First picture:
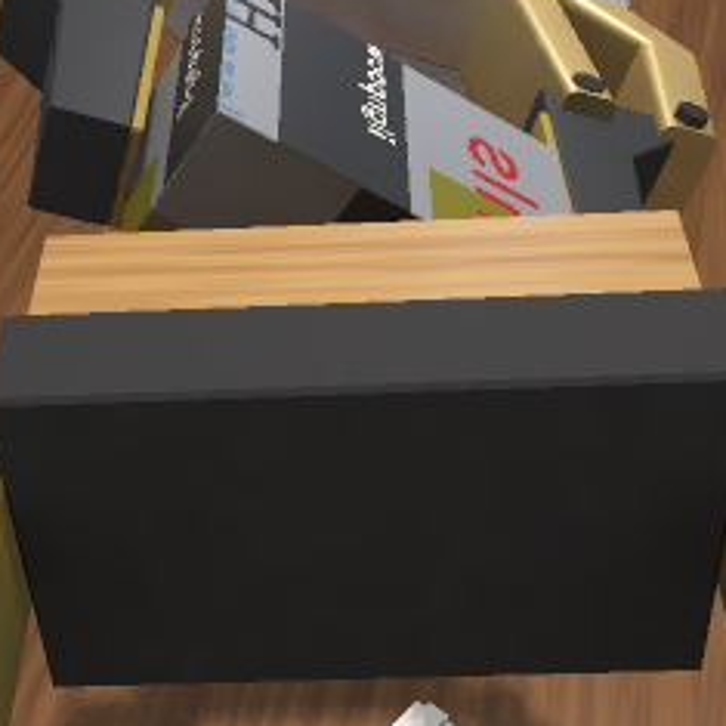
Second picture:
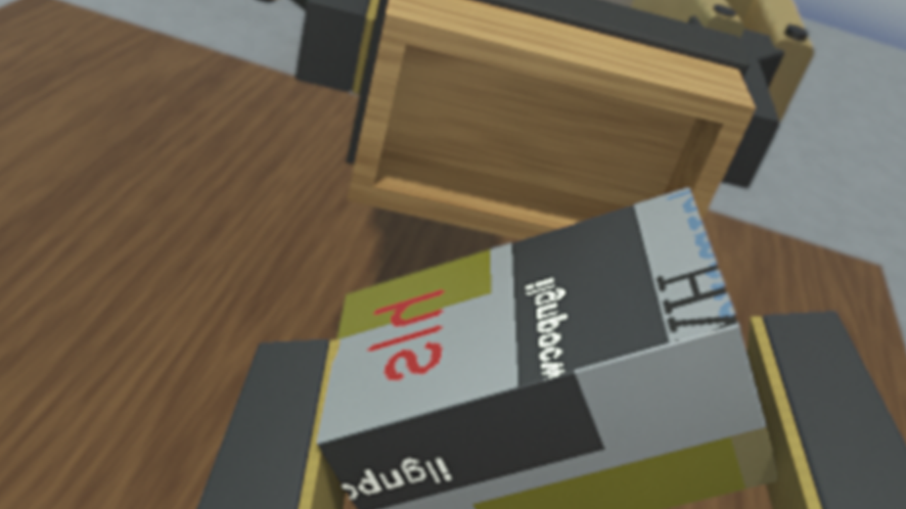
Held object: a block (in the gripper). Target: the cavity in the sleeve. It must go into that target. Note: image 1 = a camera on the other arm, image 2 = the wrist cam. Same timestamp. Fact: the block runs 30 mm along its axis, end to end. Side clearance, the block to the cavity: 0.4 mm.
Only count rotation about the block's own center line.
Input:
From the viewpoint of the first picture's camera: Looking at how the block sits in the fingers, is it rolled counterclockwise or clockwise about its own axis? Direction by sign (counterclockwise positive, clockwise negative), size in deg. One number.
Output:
-15.4
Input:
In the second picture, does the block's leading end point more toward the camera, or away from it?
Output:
away
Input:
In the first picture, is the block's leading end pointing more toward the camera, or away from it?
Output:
toward
